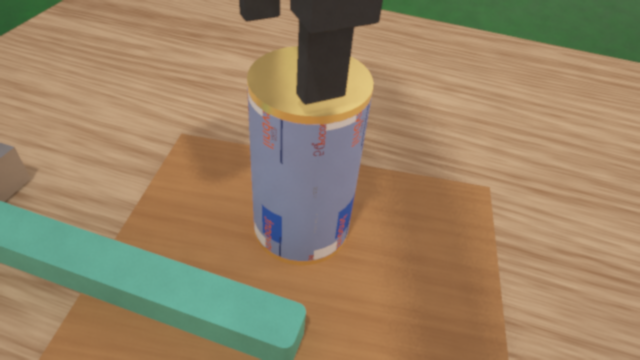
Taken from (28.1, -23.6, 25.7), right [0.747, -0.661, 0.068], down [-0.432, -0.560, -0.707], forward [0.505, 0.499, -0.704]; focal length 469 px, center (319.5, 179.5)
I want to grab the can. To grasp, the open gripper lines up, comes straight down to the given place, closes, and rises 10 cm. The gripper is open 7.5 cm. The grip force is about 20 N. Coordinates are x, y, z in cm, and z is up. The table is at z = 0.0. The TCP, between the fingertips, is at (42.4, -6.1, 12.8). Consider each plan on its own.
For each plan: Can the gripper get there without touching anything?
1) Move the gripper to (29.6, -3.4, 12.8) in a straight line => Yes
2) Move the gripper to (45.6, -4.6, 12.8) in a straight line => Yes
